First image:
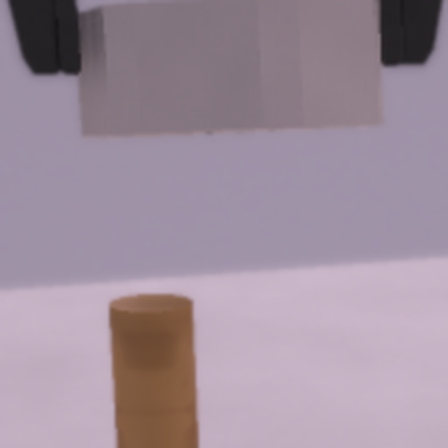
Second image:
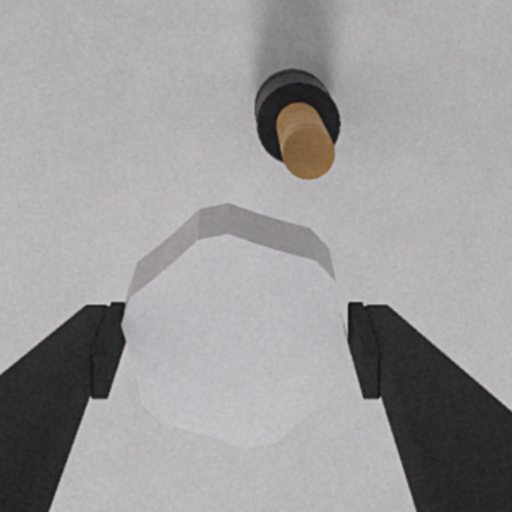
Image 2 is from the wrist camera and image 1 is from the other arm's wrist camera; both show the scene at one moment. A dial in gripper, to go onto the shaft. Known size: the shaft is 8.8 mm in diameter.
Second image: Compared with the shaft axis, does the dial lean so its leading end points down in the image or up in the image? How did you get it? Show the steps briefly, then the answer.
Leading end at (237, 305)
10 mm back along its center line: (237, 332)
If it were straight, that would be at (236, 323)
The difference has a component of 9.2 px down in the image
At about 6.48 px/mm, that's 9.2 / 6.48 = 1.4 mm
Its tail end leans asin(1.4 / 10) = 8° that way, so its leading end points up in the image
So: Up
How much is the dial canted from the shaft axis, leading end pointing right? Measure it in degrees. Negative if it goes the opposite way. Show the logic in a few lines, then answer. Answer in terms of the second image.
Leading end at (237, 305)
10 mm back along its center line: (237, 332)
If it were straight, that would be at (236, 323)
The difference has a component of 0.8 px right
At about 6.7 px/mm, that's 0.8 / 6.7 = 0.1 mm
Its tail end leans asin(0.1 / 10) = 1° that way, so its leading end points left
So: -1
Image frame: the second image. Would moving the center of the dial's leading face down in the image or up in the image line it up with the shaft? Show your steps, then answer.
Leading end at (237, 305), shaft at (308, 153)
Gap along the axis ≈ 14.3 mm
Pushed straight on, it lands at (237, 282)
Its miss has a component of 128.6 px down in the image
Scale that way ≈ 5.84 px/mm
Offset = 128.6 / 5.84 = 22.0 mm
So: Up
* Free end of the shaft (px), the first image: (150, 302)
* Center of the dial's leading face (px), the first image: (233, 132)
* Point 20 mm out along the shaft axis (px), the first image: (141, 108)
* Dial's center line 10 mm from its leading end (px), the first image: (227, 42)
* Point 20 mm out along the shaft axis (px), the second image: (315, 173)
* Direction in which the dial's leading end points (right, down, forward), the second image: [-0.01, -0.29, 0.96]
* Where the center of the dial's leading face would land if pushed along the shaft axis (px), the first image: (237, 257)
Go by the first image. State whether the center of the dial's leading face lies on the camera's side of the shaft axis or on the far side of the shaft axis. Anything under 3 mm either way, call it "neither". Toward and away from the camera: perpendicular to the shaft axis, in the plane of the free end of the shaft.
Far side
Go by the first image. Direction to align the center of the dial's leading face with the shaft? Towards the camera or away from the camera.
Towards
